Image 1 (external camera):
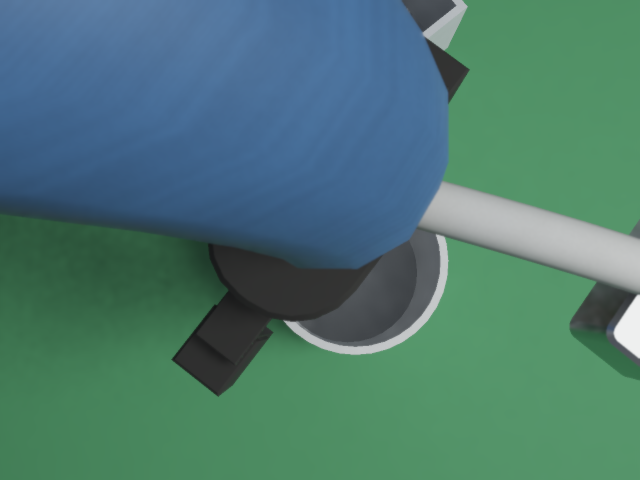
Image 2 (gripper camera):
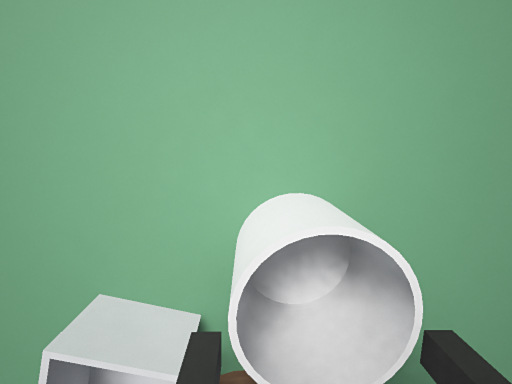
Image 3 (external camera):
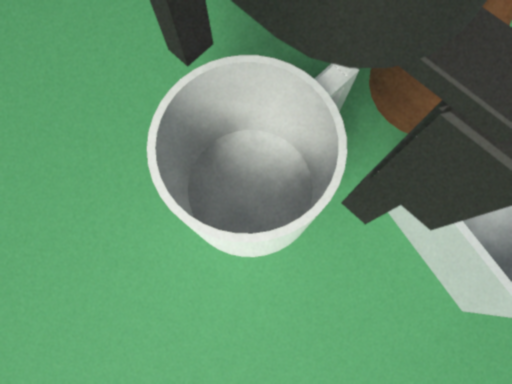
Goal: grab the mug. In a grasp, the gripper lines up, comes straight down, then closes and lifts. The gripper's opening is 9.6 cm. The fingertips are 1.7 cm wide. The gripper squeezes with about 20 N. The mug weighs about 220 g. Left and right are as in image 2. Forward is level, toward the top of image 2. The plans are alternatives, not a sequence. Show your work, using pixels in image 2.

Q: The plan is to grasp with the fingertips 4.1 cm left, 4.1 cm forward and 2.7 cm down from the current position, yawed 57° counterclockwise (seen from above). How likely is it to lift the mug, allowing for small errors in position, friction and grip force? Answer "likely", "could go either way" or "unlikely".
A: Open fingertips: [191, 311] and [286, 171]
Their height above the table: 4.5 cm
Way in: clear.
The fingers overlap it by 3.5 cm from their tips.
They only catch its edge, so the first finger pushes it aside.
Answer: unlikely

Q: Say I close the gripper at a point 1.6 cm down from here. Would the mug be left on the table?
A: Open fingertips: [224, 323] and [401, 322]
Their height above the table: 5.6 cm
Way in: clear.
The fingers overlap it by 2.4 cm from their tips.
Width at the pads: 8.2 cm
Once gripped, the pads press on it about 20° from head-on.
Weight: about 220 g
Center of mass: [303, 280], 1.3 cm horizontally from the middle of where it's gripped
The pads can hold that.
Answer: No.
